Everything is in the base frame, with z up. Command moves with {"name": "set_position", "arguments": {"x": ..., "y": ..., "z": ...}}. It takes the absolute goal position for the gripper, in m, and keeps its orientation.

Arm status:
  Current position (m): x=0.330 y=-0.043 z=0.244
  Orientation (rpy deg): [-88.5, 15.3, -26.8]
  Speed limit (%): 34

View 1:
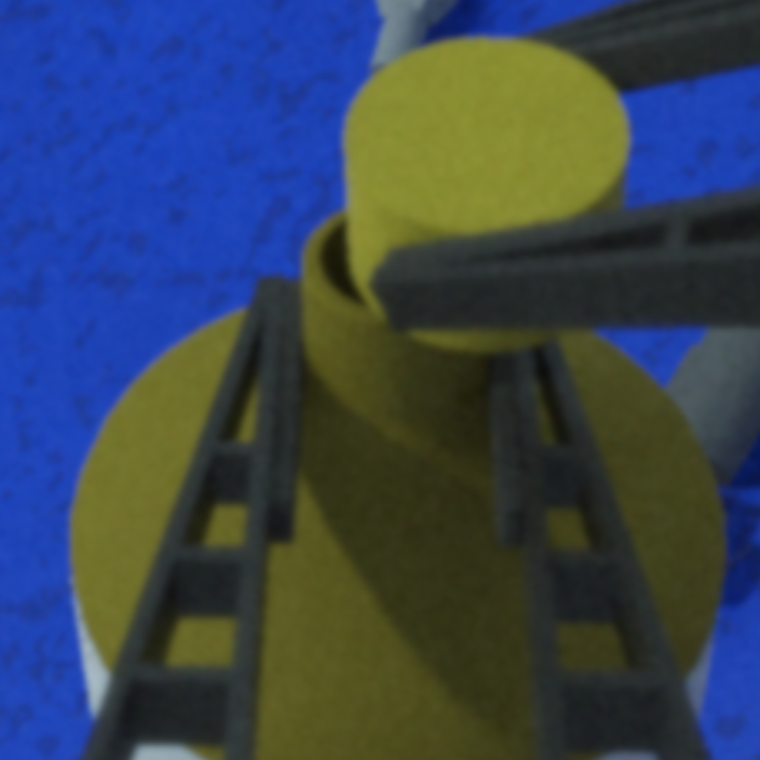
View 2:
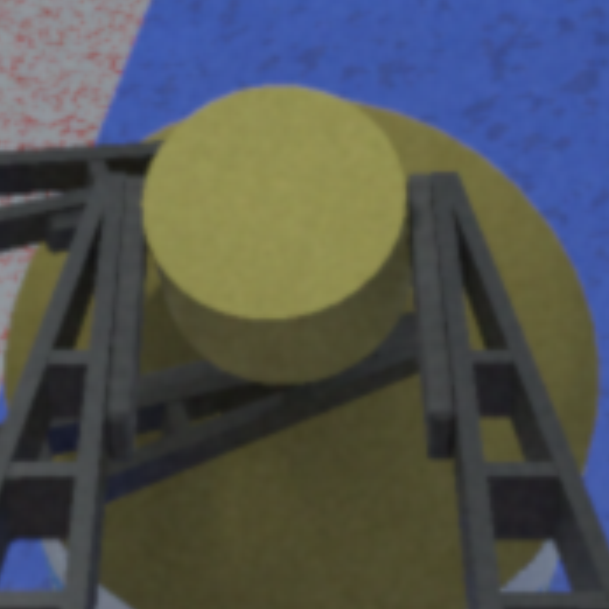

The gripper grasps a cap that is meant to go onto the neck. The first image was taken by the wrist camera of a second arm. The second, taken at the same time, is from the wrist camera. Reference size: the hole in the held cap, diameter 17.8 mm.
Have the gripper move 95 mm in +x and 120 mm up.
{"name": "set_position", "arguments": {"x": 0.425, "y": -0.043, "z": 0.364}}
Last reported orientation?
[-88.5, 15.3, -26.8]
